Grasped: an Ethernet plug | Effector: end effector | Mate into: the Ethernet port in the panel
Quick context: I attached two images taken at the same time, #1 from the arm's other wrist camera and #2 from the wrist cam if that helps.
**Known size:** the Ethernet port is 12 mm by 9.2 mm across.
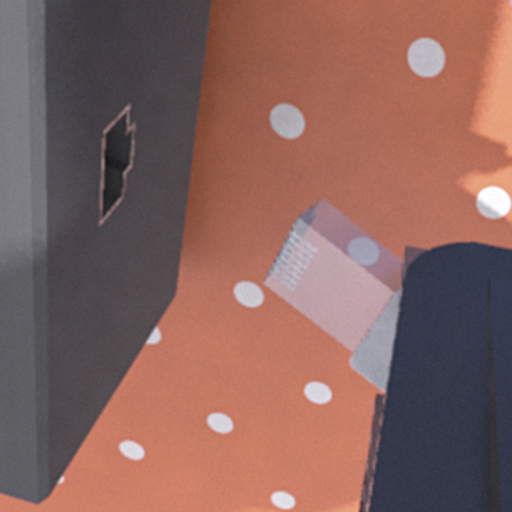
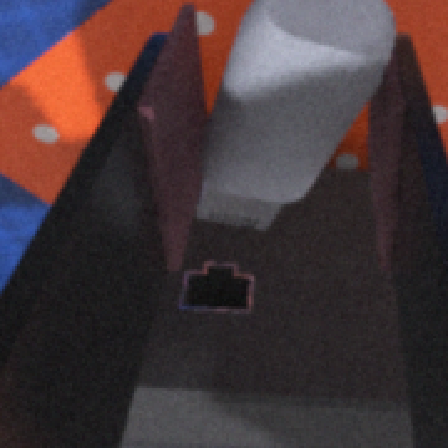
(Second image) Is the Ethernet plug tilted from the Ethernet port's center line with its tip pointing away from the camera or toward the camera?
away
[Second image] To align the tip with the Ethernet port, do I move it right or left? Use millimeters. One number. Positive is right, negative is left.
-2.6
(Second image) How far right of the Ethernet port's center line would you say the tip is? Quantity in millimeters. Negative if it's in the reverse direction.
2.6
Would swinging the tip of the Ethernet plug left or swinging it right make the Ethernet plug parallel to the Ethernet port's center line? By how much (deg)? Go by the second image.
right, 11°
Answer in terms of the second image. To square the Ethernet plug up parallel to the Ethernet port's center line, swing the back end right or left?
left
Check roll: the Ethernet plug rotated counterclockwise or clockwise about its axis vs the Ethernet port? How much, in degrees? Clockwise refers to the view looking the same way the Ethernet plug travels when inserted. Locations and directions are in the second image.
0°
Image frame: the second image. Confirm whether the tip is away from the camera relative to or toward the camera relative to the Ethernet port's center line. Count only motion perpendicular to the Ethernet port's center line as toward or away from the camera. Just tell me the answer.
away
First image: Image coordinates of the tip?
(291, 240)
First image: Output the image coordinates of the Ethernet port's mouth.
(114, 166)
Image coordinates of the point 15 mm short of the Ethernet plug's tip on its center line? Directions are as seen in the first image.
(384, 313)
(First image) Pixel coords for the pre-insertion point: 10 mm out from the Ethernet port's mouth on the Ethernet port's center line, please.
(194, 194)
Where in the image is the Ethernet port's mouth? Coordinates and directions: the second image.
(217, 291)
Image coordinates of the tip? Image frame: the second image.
(233, 206)
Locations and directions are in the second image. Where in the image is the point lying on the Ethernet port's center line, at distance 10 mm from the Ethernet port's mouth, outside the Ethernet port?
(217, 258)
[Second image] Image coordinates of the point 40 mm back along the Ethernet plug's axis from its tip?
(305, 64)
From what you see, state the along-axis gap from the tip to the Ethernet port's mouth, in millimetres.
22.6 mm
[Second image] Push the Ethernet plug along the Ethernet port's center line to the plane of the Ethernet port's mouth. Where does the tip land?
(231, 286)
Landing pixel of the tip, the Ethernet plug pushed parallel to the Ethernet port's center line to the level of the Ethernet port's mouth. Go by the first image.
(117, 178)
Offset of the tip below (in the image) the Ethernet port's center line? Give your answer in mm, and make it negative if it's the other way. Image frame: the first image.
1.3
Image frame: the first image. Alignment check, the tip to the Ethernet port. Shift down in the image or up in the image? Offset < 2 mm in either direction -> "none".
none
